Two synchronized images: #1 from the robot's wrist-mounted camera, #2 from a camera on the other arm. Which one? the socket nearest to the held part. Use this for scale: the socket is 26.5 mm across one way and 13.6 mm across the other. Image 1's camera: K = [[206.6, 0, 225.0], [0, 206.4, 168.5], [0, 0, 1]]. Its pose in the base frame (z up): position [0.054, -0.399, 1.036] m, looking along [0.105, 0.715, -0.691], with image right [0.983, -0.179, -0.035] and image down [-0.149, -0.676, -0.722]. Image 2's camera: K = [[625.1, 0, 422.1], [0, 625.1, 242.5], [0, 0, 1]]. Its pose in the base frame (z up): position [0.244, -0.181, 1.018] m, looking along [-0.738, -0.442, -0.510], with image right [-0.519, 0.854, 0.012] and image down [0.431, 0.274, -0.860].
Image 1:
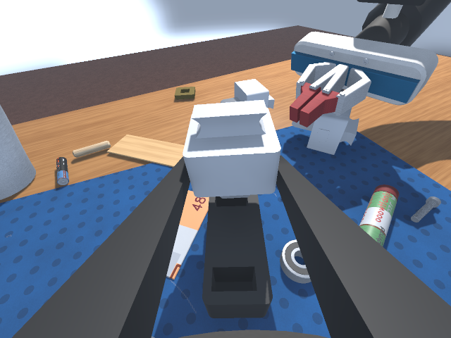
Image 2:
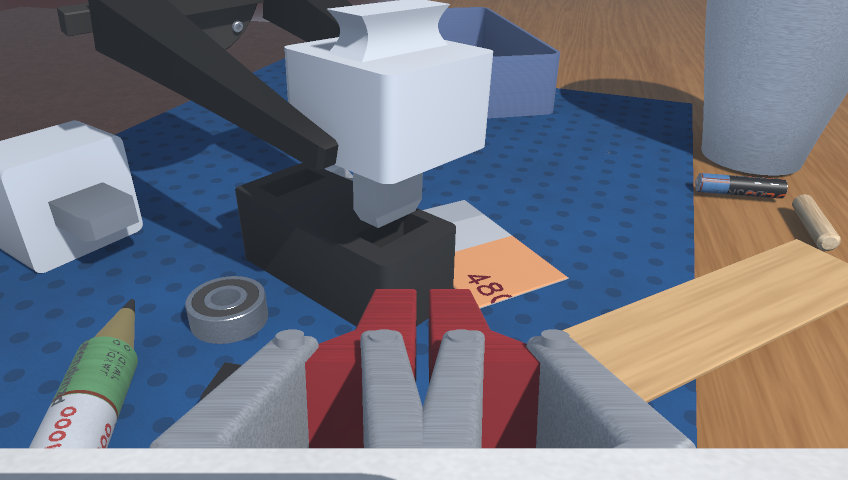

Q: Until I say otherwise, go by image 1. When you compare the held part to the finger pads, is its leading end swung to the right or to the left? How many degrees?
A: 3° right

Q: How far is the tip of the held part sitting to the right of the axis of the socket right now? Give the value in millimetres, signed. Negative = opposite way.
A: 2.9

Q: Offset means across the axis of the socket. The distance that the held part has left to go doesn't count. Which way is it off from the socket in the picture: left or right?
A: Right

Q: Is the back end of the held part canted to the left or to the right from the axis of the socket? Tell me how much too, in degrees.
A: 2° left
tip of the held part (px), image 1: (234, 193)
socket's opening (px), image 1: (231, 199)
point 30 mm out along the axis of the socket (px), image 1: (230, 173)
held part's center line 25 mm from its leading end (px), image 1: (233, 170)
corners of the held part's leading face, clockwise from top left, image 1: (222, 189), (246, 188), (247, 197), (222, 198)
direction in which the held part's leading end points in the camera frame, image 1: [0.08, 0.72, 0.69]
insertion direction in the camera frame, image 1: [0.04, 0.72, 0.69]
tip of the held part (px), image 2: (388, 215)
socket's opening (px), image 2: (392, 228)
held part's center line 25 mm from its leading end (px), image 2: (389, 151)
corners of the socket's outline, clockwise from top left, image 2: (354, 234), (403, 210), (429, 221), (380, 247)
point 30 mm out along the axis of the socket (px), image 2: (391, 154)
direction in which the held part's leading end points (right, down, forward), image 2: [-0.04, 0.87, 0.48]
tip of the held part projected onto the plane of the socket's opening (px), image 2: (388, 231)
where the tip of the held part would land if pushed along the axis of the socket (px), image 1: (234, 198)

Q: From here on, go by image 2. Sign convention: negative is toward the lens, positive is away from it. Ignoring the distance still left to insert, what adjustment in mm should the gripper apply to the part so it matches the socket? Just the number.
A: 2.5

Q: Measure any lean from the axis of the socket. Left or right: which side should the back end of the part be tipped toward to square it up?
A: Left

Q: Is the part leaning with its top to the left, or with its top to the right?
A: Top to the right
